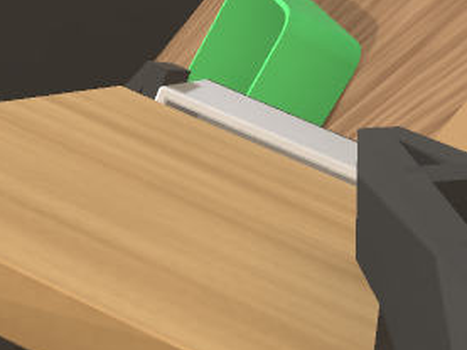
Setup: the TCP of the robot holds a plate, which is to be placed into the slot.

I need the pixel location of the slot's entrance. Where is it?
(284,173)
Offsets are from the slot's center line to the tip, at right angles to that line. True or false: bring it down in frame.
True
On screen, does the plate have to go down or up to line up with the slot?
Down
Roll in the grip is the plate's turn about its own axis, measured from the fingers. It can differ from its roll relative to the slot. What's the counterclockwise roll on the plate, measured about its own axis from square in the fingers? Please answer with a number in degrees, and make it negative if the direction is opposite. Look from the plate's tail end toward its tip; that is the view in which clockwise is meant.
-26.2
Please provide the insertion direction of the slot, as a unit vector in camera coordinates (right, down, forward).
[0.24, -0.15, 0.96]
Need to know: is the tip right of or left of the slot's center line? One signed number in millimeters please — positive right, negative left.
-3.5
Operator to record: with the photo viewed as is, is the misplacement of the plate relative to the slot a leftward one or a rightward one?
Leftward
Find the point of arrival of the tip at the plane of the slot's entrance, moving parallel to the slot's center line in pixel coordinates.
(262,146)
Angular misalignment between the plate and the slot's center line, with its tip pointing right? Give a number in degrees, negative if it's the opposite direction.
0.0
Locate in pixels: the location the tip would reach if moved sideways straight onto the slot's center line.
(270,187)
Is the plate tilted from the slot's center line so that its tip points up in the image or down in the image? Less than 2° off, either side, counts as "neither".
neither
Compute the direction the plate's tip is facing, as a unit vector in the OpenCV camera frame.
[0.24, -0.15, 0.96]
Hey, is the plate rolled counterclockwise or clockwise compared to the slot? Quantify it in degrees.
0.0°
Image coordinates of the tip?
(246,157)
